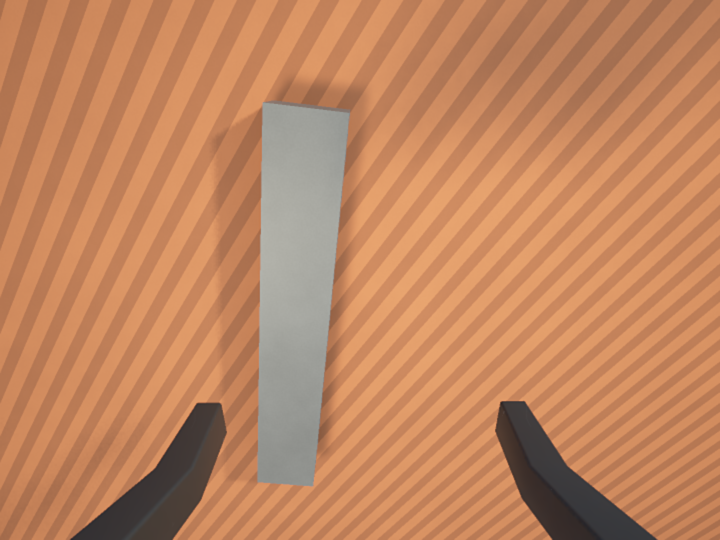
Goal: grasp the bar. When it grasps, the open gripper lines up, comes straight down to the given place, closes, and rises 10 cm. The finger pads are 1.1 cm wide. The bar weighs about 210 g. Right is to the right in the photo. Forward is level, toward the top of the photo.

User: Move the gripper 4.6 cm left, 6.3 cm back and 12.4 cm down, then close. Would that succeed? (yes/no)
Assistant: yes

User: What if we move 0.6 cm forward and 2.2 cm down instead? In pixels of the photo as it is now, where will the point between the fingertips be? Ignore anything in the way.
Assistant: (360, 350)

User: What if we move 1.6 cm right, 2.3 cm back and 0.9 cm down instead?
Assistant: (412, 453)
